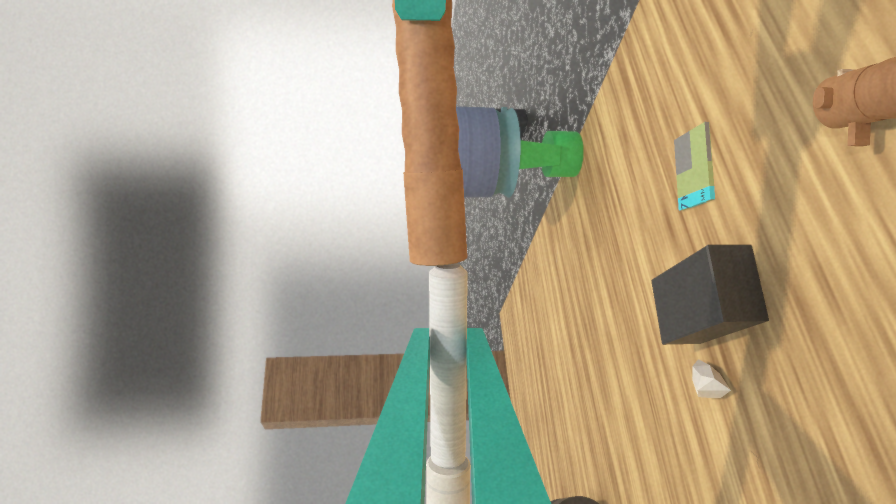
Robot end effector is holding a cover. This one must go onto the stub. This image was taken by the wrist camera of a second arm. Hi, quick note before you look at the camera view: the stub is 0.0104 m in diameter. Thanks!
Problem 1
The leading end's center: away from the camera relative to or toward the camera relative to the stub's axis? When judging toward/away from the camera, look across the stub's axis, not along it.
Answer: toward
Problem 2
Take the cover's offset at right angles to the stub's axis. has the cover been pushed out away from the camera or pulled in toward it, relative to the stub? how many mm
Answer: pulled in toward the camera, 2 mm
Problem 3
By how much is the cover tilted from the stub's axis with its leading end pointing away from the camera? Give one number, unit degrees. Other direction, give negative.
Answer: -5
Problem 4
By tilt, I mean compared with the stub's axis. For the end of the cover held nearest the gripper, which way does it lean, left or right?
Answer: left
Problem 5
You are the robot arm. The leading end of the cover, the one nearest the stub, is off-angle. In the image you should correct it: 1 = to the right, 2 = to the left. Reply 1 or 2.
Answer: 2
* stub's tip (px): (448, 265)
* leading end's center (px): (438, 259)
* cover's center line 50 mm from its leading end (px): (426, 64)
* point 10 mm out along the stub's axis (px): (448, 229)
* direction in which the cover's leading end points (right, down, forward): [0.06, 0.98, 0.19]
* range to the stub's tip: 15.7 cm
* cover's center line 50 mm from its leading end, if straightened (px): (437, 62)
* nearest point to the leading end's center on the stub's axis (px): (448, 257)
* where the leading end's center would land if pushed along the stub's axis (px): (438, 268)
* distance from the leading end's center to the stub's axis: 4 mm
